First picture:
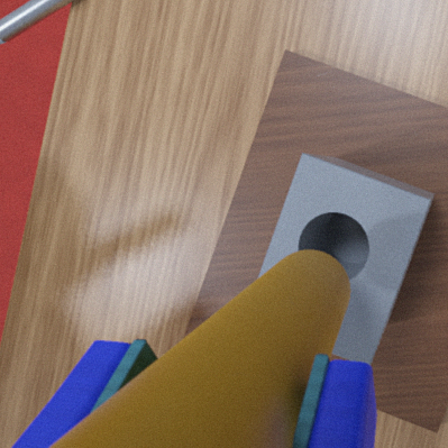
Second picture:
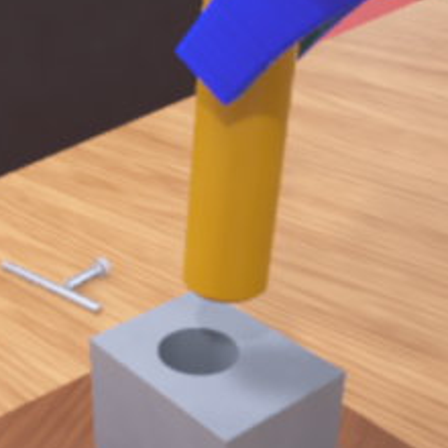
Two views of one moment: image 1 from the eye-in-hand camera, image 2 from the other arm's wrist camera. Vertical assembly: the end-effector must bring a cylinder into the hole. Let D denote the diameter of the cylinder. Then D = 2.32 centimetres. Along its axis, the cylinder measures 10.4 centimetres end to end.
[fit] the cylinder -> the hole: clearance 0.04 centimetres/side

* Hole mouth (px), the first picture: x=333, y=248
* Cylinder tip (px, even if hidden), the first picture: x=309, y=289
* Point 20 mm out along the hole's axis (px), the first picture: x=317, y=258
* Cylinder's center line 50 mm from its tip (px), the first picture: x=261, y=359
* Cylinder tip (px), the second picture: x=223, y=287
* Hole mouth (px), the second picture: x=198, y=350
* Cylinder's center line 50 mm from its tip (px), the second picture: x=242, y=109
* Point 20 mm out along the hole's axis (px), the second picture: x=199, y=293
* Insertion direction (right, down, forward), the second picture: [0.07, 0.85, 0.52]
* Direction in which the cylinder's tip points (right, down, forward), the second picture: [0.00, 0.89, 0.45]
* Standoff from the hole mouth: 25.1 mm
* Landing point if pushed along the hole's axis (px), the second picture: x=221, y=360
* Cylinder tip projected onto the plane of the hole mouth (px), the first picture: x=331, y=271

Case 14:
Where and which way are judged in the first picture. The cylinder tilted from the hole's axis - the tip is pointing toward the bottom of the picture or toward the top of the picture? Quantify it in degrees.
Up, 1°

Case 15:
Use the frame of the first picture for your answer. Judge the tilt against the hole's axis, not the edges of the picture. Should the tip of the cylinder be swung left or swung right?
It should be swung right.

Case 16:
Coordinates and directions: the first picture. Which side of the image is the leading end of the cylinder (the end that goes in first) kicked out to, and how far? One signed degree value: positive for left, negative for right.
6°

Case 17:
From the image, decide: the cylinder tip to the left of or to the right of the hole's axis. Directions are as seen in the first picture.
Left

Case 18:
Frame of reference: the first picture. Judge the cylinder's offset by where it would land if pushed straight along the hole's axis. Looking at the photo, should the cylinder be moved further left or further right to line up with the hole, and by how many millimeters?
Further right, 0.8 mm

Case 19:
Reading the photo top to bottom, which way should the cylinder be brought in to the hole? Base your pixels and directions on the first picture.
Toward the top

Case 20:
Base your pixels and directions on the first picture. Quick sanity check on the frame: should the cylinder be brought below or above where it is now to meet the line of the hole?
Above
